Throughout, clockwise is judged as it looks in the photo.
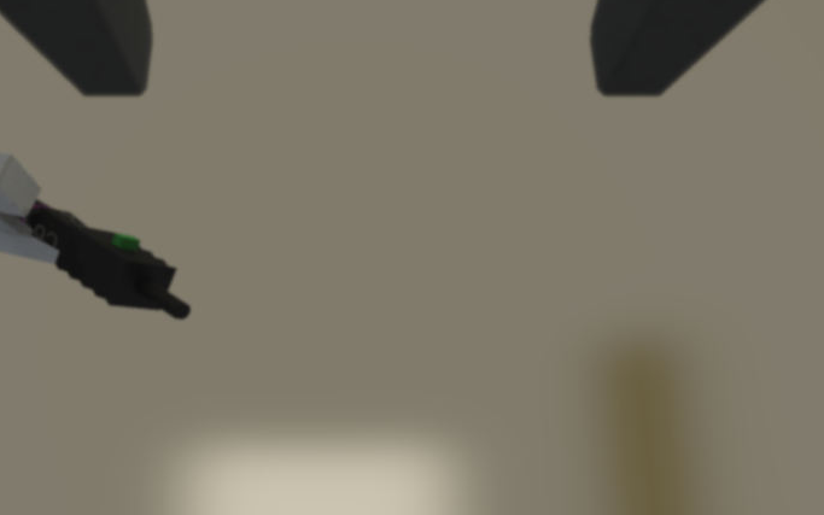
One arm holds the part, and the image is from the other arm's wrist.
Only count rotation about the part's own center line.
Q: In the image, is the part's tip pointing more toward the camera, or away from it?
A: toward
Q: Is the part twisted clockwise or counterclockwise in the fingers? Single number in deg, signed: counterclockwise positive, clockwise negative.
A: 30
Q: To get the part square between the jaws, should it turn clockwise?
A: yes
